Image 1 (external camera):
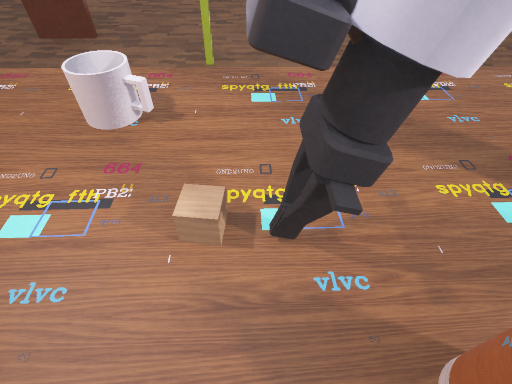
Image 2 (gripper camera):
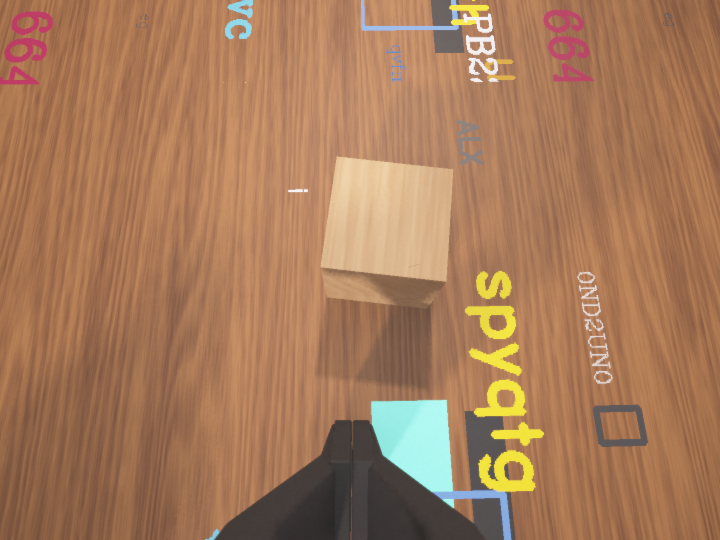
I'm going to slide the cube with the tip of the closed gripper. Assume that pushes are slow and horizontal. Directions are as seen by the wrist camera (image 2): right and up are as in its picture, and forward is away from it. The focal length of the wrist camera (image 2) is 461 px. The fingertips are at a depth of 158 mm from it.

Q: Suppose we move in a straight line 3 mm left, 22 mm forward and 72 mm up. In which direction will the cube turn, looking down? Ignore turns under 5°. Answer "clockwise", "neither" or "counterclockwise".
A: clockwise
